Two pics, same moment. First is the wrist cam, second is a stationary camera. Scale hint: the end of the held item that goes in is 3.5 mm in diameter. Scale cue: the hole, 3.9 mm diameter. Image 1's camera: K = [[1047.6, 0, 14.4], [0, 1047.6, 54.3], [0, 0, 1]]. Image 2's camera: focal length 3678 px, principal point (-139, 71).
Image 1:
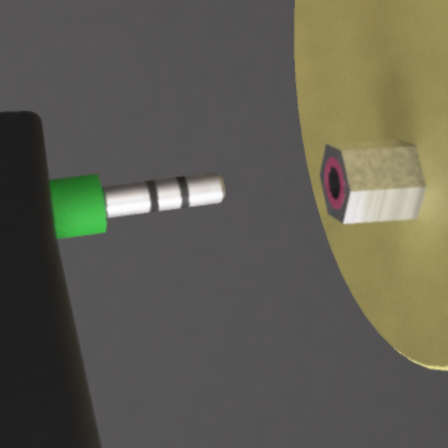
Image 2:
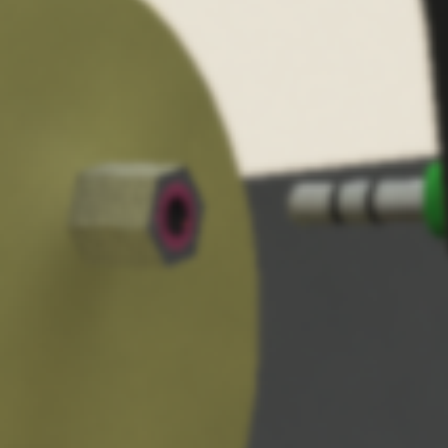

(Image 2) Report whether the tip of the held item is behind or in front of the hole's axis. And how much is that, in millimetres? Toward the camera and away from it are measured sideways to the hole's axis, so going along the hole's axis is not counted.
3 mm in front
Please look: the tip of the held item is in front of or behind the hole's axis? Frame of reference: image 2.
In front
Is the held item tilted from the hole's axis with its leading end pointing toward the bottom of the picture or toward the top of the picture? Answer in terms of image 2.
Down
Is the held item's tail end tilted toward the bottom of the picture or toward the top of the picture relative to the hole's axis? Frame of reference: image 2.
Up
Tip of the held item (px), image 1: (221, 186)
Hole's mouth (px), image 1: (334, 183)
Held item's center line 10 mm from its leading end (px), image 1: (135, 198)
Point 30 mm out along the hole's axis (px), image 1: (79, 199)
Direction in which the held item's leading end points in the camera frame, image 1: [0.99, -0.12, 0.07]
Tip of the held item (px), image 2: (295, 205)
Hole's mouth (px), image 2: (176, 216)
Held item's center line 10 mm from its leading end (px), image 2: (398, 201)
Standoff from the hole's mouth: 14 mm
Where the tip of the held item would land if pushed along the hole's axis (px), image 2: (160, 201)
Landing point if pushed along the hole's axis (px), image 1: (343, 179)
